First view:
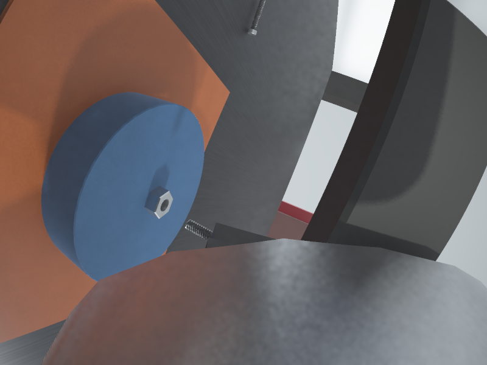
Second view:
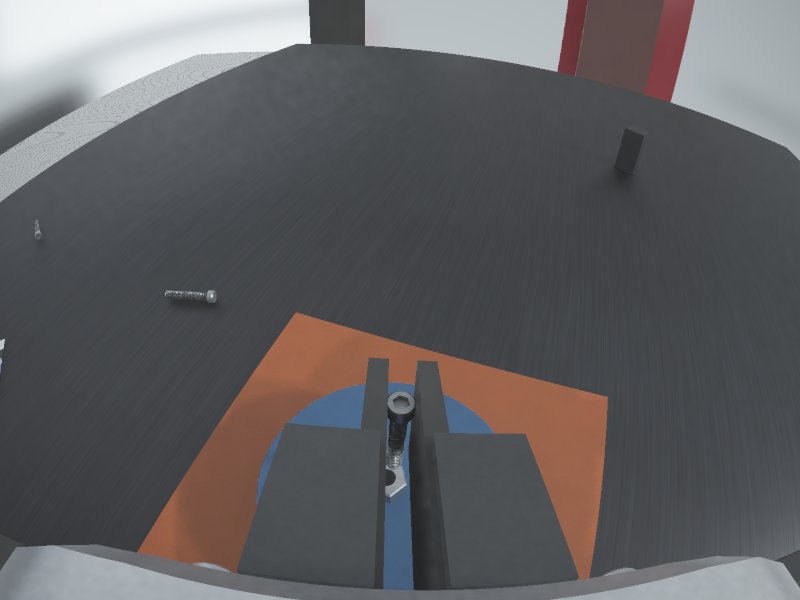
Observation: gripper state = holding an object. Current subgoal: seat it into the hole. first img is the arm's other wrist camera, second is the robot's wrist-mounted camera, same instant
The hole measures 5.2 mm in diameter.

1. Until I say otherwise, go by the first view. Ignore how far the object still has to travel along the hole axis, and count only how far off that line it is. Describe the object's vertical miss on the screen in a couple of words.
Too far down
